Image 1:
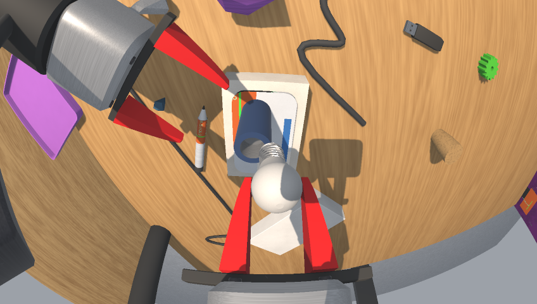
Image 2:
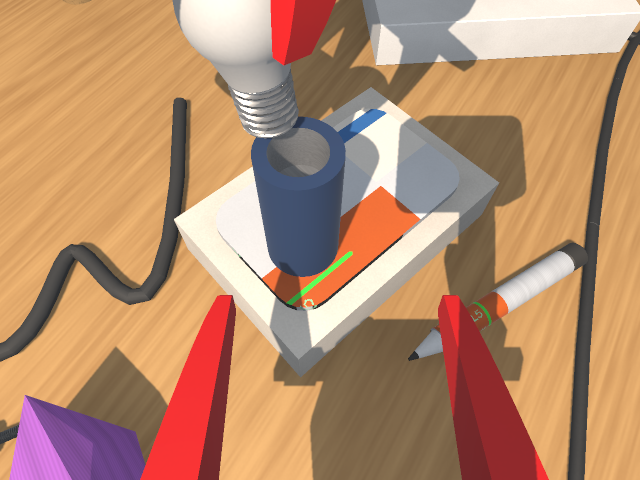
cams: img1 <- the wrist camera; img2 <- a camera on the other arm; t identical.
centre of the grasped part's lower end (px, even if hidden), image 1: (270, 152)
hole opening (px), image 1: (252, 148)
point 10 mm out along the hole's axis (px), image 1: (251, 157)
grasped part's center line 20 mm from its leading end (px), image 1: (273, 170)
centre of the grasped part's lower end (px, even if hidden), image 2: (269, 117)
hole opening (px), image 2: (298, 151)
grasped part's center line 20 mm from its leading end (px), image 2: (254, 59)
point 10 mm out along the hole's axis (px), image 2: (297, 126)
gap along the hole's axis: 3.2 mm
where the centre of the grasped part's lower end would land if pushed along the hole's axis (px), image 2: (270, 125)
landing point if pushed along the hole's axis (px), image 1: (270, 149)
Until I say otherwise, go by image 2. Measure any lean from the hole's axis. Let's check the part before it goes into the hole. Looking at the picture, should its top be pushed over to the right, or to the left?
Right
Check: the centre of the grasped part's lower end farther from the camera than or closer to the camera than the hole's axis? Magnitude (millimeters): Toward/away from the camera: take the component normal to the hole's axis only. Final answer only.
10.4 mm farther
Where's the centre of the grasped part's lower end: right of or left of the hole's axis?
left
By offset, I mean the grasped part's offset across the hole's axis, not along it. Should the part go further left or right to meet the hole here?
right
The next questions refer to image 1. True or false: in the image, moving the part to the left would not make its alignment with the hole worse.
True
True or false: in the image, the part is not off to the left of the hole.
True
